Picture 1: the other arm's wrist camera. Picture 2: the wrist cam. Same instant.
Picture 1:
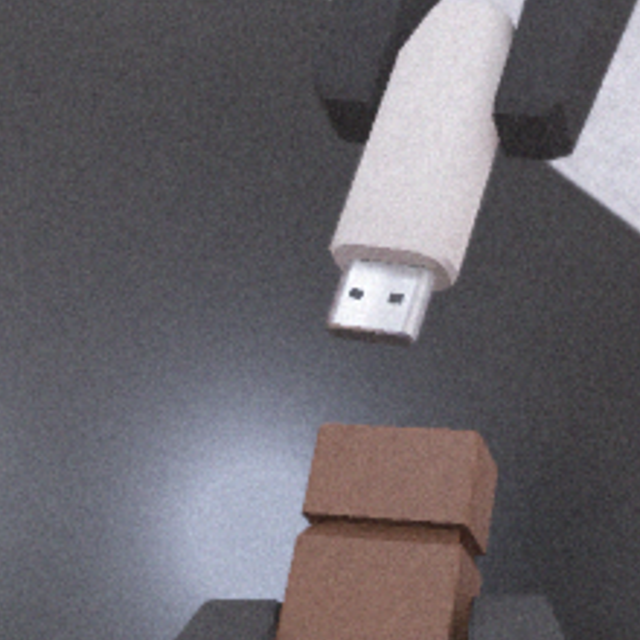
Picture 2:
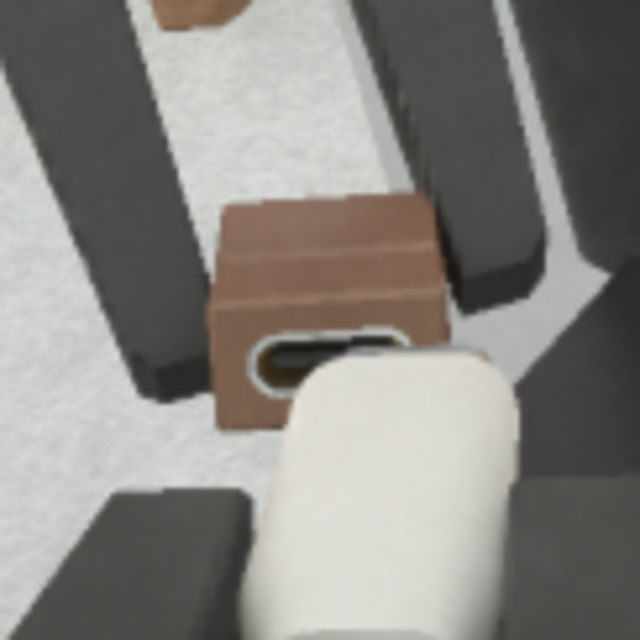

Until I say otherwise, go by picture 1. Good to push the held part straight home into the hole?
No. Tilt the held part's rear end 6.3 degrees to the left, pivoting on its leading end. Move the held part 5.1 mm to the right and 0.8 mm away from the viewer. Then slide it straight in.
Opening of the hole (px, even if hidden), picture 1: (410, 444)
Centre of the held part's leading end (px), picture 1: (368, 336)
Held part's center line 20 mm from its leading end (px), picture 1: (430, 148)
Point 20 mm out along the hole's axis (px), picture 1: (447, 239)
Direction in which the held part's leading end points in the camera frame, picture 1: [-0.25, 0.88, -0.41]
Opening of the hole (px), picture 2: (331, 362)
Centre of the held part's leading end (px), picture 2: (414, 365)
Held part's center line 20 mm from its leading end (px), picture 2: (388, 525)
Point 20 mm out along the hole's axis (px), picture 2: (333, 491)
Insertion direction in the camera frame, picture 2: [-0.07, -0.22, 0.97]
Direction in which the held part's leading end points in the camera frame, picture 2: [0.03, -0.26, 0.96]
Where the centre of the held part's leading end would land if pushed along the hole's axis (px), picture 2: (409, 317)
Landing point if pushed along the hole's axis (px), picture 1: (350, 429)

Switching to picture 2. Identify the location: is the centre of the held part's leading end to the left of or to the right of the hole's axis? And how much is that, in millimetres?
4.6 mm right

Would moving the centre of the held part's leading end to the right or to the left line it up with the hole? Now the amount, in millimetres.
4.6 mm left

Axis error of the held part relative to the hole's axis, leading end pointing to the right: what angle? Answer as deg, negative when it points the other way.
5.8

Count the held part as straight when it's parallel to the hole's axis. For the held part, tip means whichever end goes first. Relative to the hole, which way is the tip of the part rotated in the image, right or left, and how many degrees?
Right, 5.8 degrees
